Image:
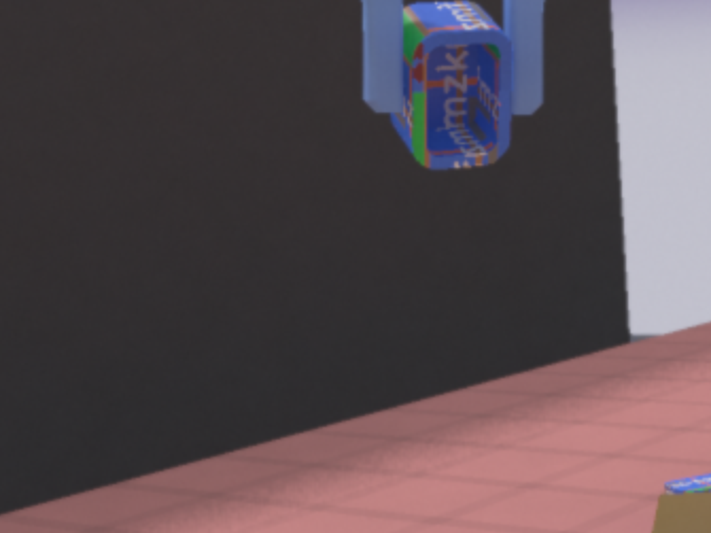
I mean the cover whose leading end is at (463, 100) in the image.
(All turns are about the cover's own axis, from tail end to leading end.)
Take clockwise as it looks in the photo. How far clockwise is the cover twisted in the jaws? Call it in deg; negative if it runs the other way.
-5
